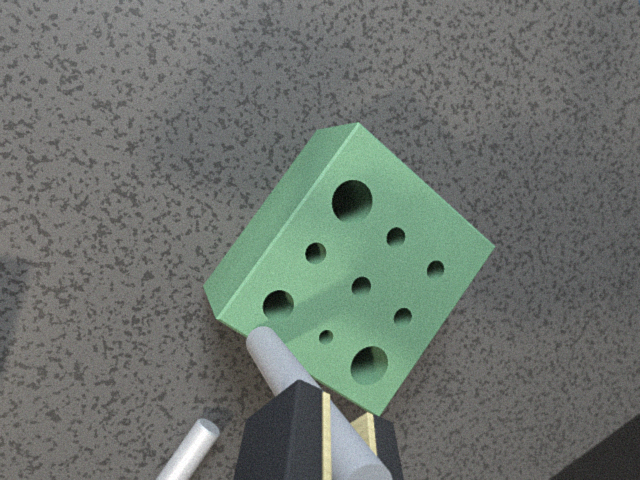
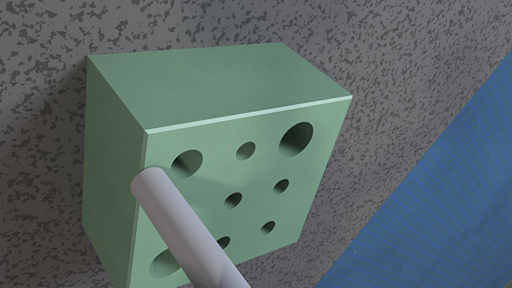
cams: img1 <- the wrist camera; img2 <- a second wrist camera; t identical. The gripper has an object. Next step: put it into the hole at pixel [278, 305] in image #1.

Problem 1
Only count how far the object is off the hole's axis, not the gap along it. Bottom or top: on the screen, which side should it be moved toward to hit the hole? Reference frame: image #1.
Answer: top

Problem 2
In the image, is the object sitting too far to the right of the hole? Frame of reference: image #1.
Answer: No

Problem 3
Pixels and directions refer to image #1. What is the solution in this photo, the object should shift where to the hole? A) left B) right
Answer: B

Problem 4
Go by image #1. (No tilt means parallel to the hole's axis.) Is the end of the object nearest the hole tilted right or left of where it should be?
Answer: left

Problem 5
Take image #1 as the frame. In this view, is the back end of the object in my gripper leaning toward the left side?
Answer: No

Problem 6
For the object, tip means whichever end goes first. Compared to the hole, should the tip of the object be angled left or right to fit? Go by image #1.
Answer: Right.
